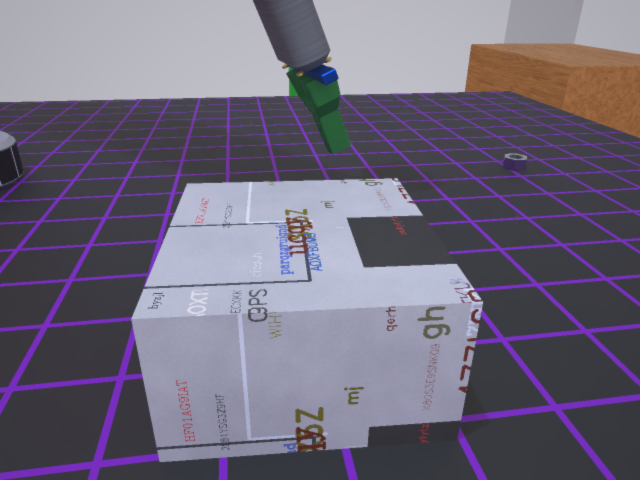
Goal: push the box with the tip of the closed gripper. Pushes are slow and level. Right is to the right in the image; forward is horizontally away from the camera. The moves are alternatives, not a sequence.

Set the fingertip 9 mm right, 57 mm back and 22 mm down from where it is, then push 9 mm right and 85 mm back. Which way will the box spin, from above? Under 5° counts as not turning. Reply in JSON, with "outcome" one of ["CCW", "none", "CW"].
{"outcome": "CW"}

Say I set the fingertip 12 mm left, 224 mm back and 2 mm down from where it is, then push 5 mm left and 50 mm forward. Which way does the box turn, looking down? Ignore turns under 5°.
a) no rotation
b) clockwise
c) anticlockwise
a

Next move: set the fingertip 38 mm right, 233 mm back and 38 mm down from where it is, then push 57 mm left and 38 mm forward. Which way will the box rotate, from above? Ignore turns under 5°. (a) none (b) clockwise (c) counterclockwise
b

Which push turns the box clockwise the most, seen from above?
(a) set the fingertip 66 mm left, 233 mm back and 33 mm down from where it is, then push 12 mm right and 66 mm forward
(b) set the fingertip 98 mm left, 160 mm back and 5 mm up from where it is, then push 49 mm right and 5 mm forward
(a)

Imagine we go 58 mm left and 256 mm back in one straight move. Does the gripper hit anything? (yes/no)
yes
